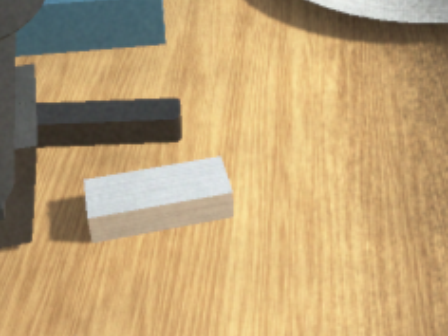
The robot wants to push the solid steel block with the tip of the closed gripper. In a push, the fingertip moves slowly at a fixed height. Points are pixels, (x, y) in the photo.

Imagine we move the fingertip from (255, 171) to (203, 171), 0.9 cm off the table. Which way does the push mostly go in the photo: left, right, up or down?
left

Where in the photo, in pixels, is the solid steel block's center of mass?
(158, 198)

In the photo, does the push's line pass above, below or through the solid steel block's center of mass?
Above it

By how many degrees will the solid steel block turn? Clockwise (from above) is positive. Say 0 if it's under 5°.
-11
